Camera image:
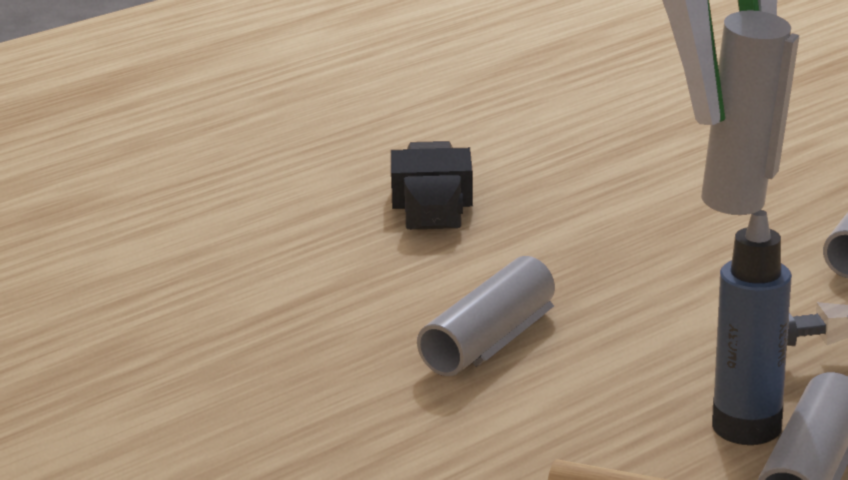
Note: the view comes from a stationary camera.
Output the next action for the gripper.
Tilt the gripped part's rear end 4.4 degrees to the left and 3.5 degrees away from the viewer, pivoting on its lower end. Move the gripped part 8.0 mm to the right and 2.4 mm toward the viewer. Then slide it straight on.

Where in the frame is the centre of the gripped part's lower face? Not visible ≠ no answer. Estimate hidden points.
[732, 199]

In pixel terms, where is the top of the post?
[759, 212]

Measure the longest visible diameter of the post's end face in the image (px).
15

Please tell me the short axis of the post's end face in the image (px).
7

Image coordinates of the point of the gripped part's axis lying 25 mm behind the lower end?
[743, 125]

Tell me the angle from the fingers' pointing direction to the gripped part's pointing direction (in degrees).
19.4

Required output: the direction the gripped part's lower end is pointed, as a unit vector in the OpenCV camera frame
[-0.04, 0.86, 0.52]

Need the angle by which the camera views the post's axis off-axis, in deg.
64.1

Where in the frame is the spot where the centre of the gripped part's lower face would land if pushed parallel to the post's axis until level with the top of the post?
[732, 207]

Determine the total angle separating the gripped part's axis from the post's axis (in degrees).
5.7
